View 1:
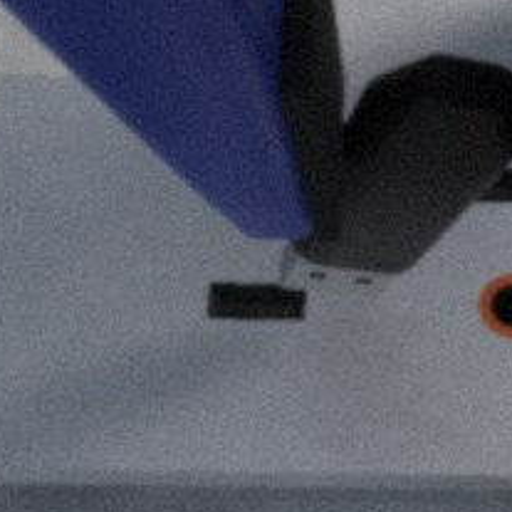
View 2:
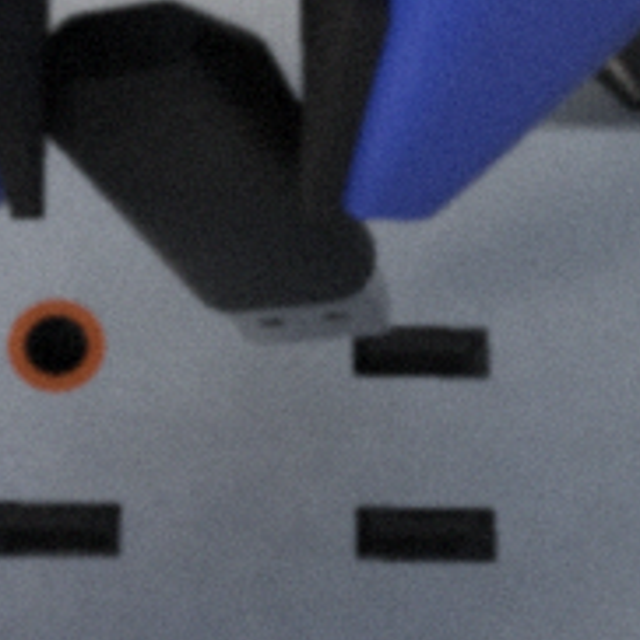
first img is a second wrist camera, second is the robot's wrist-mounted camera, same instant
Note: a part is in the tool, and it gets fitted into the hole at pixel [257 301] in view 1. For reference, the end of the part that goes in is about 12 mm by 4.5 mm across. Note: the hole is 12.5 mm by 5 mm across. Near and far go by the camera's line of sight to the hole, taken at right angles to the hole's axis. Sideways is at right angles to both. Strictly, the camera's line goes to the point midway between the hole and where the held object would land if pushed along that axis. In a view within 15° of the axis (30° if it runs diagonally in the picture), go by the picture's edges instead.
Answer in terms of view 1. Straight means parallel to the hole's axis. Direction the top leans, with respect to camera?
Toward the camera.
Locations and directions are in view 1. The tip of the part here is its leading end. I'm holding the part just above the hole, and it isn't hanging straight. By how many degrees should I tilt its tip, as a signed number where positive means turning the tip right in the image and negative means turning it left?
17°
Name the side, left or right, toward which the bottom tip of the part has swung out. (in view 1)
left
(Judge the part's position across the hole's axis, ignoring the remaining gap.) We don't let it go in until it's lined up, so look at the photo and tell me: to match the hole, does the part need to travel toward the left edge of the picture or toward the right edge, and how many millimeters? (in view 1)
Toward the left edge, 9.4 mm
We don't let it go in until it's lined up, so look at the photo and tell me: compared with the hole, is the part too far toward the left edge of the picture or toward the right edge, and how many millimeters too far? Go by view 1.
Toward the right edge, 9.4 mm
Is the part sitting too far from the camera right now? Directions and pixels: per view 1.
No
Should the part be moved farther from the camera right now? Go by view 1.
Yes
